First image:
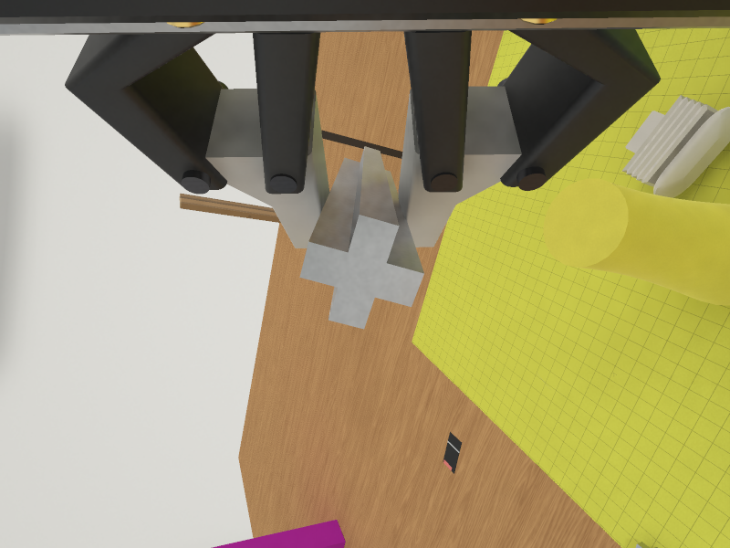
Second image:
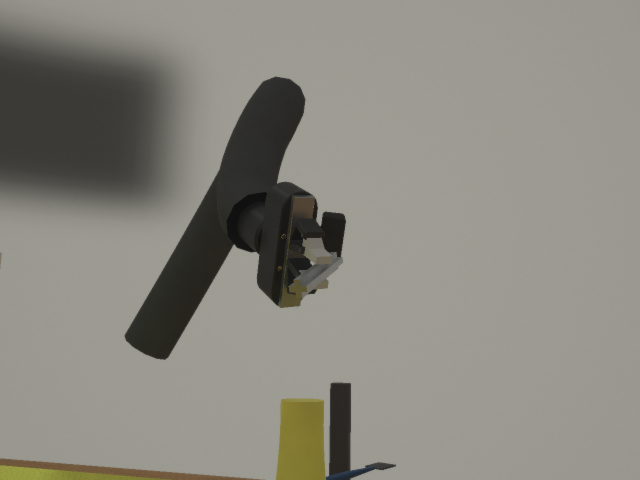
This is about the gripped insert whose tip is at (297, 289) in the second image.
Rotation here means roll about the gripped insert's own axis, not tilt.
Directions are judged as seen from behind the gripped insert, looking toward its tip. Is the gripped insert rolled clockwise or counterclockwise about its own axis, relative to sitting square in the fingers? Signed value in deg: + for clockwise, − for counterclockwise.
17
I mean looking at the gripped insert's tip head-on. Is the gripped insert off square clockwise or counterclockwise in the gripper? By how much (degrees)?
counterclockwise, 17°
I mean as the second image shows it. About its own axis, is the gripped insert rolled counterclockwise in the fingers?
yes
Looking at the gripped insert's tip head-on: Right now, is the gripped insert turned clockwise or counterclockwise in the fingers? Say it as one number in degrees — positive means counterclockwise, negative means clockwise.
17
